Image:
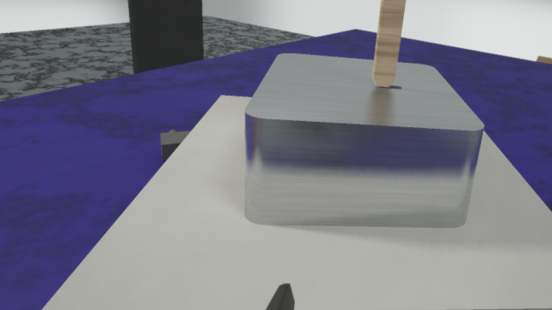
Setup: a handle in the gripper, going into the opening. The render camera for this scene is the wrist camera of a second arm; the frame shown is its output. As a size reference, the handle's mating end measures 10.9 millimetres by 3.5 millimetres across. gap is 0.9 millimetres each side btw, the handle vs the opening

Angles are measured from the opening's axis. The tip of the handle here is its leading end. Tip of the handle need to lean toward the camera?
Yes
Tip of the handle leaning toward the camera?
No
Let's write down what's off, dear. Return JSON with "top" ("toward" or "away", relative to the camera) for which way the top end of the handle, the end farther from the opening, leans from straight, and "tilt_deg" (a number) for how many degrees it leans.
{"top": "toward", "tilt_deg": 10}
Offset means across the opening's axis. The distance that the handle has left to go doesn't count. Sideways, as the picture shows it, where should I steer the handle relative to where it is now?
Further right
